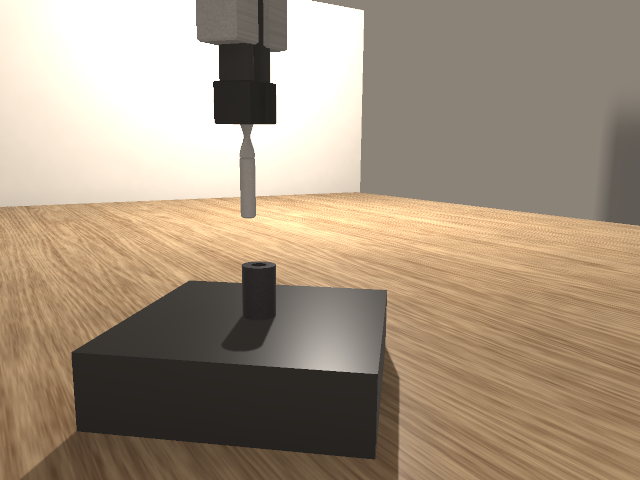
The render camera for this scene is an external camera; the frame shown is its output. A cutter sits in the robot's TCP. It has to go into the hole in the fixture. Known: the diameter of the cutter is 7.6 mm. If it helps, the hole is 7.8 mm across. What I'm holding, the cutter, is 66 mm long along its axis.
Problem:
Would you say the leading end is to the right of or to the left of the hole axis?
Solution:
Left
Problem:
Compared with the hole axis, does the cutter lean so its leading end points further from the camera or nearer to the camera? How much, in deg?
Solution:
Further, 3 degrees
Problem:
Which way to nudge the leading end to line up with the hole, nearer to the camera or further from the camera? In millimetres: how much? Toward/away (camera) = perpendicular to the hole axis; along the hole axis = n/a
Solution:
Unclear from this view: probably between 6.0 mm nearer and 5.0 mm further. I'd look again from closer, or from another side.
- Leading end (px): [248, 217]
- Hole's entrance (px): [258, 264]
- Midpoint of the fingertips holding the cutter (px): [246, 124]
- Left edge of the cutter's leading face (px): [242, 217]
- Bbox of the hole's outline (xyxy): [251, 263, 266, 266]
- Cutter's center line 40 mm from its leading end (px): [246, 136]
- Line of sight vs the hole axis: 78 degrees
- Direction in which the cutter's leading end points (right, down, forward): [-0.01, 0.98, 0.22]
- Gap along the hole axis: 23.4 mm
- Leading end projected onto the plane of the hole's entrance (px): [248, 263]
